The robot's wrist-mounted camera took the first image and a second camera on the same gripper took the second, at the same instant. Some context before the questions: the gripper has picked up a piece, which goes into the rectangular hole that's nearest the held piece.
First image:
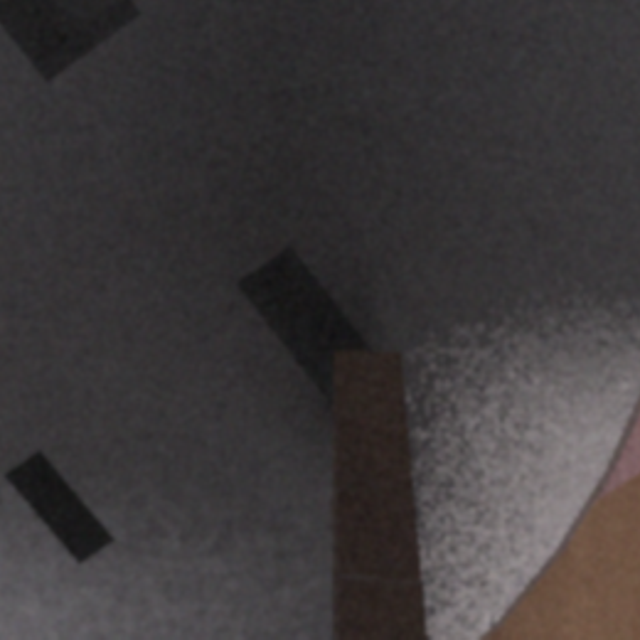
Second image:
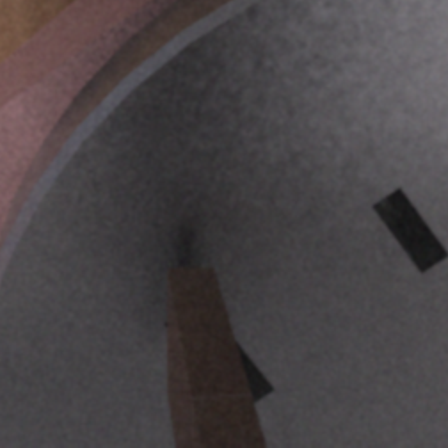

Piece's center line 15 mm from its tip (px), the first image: (371, 552)
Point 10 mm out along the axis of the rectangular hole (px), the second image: (226, 409)
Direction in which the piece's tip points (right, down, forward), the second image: [-0.05, -0.18, 0.98]
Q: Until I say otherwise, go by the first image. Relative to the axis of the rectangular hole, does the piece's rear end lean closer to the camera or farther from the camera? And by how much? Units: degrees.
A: 4° farther
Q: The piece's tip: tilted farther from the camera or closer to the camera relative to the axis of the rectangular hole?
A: Closer
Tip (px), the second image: (189, 327)
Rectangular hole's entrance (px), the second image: (219, 357)
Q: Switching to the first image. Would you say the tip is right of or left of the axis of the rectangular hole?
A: Right
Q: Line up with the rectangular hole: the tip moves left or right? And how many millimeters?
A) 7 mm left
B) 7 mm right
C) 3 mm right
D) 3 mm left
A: D
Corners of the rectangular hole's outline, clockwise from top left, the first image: (235, 283), (290, 245), (396, 381), (341, 418)
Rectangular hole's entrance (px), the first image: (316, 333)
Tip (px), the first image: (365, 430)
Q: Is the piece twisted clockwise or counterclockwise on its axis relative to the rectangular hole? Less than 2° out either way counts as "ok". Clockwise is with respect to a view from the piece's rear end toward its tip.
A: Clockwise
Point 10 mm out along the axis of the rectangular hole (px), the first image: (322, 391)
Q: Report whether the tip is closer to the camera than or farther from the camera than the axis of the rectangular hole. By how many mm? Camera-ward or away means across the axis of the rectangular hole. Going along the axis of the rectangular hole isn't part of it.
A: 6 mm farther
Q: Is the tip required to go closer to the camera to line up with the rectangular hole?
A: Yes
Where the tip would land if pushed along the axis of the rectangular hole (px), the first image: (361, 404)
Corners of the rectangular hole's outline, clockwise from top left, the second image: (162, 323), (202, 297), (275, 389), (237, 414)
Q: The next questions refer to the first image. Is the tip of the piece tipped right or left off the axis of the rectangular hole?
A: Right
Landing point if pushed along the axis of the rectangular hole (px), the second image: (187, 307)
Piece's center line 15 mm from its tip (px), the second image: (205, 399)
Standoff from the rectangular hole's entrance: 4 mm
